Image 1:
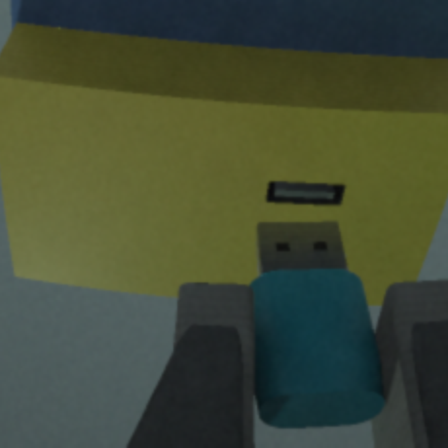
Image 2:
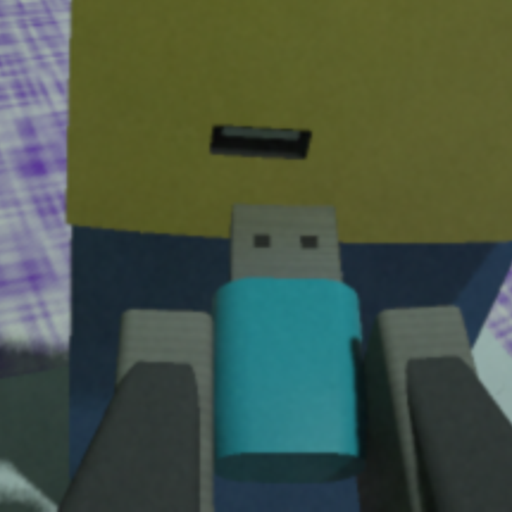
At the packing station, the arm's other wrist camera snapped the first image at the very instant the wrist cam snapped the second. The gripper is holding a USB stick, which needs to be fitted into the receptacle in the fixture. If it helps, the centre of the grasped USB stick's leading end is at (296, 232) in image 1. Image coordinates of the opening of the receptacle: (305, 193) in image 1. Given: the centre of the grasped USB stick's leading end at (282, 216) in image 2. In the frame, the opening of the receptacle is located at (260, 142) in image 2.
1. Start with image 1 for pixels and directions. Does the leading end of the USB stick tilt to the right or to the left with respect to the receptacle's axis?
left

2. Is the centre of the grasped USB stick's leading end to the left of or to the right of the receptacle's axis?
left

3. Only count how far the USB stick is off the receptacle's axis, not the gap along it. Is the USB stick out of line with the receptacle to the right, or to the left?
left

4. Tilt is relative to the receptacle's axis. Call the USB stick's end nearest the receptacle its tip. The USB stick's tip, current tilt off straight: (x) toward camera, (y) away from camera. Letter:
y

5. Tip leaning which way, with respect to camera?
Away from the camera.

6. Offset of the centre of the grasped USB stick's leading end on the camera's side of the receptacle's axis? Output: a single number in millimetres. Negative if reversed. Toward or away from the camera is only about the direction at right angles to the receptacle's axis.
2.6
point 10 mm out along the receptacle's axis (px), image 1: (309, 238)
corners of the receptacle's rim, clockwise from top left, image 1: (268, 180), (346, 184), (340, 206), (265, 202)
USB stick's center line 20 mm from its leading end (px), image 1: (310, 331)
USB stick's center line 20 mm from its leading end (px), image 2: (286, 359)
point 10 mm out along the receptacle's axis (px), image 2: (264, 196)
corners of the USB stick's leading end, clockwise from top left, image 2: (232, 202), (335, 204), (330, 228), (230, 226)
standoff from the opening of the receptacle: 10.9 mm
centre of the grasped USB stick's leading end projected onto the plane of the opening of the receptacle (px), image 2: (276, 156)
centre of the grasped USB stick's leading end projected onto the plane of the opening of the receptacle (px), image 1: (293, 183)
